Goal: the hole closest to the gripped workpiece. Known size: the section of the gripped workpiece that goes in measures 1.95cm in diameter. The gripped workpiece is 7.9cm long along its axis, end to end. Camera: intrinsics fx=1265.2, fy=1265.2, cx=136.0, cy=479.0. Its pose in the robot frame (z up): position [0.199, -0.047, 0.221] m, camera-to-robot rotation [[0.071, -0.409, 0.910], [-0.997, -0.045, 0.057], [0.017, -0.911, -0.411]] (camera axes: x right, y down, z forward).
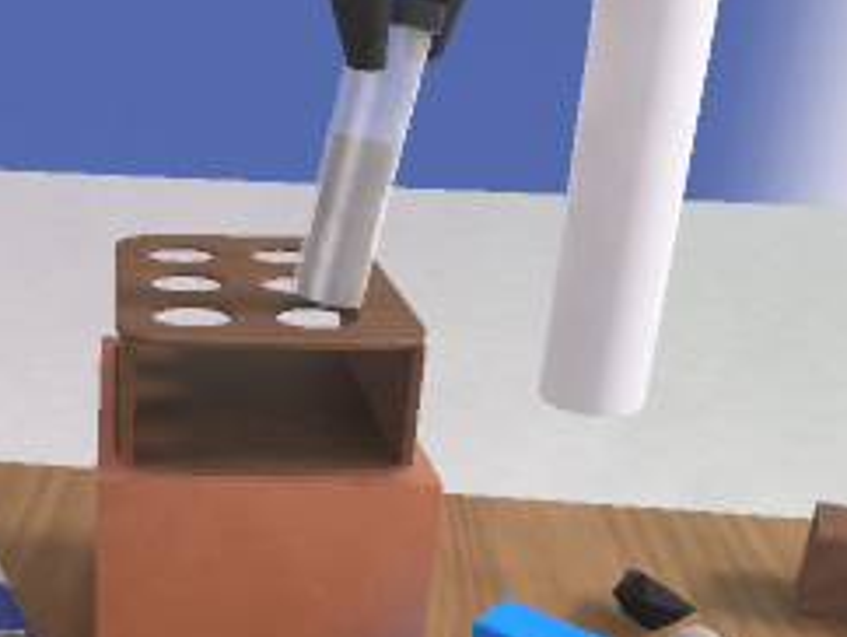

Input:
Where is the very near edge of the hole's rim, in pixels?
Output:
(313, 325)
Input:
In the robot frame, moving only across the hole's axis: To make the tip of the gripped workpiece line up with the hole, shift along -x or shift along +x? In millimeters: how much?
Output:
Hard to tell from this view: somewhere between 17 mm -x and 3 mm -x. I'd look again from closer, or from another side.
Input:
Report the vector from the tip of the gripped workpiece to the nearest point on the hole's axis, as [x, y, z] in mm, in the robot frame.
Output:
[-5.3, 2.9, 0.0]
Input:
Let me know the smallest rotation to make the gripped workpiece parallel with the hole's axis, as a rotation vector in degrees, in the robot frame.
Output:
[-10, -6, 0]
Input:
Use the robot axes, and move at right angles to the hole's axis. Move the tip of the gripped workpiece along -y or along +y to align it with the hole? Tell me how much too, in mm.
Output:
+y, 3 mm
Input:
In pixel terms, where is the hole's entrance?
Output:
(314, 313)
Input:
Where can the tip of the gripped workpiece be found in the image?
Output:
(324, 301)
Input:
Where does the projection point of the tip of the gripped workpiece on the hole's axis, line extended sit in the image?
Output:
(314, 306)
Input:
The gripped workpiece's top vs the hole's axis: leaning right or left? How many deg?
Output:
Right, 9 degrees
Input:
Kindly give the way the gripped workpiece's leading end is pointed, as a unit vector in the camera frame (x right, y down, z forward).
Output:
[-0.20, 0.93, 0.32]
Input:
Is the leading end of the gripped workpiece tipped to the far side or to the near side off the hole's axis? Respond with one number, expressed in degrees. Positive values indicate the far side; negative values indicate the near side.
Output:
-7
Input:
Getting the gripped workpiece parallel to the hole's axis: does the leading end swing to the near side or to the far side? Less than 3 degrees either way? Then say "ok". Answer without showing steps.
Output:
Far side
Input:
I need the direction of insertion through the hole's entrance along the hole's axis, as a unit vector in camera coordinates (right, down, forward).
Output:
[-0.02, 0.91, 0.41]
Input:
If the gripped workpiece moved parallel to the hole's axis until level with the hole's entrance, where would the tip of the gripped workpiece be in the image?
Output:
(323, 308)
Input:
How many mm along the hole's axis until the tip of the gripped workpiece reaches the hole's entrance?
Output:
2 mm
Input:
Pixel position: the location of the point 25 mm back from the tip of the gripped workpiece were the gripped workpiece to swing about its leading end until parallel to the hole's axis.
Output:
(331, 209)
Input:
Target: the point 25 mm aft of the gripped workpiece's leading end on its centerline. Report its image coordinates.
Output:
(347, 210)
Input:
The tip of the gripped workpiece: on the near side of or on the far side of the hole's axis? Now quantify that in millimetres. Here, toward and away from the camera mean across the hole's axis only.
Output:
Unclear from this view: probably between 0 mm and 14 mm to the far side. A closer look or another angle would help.
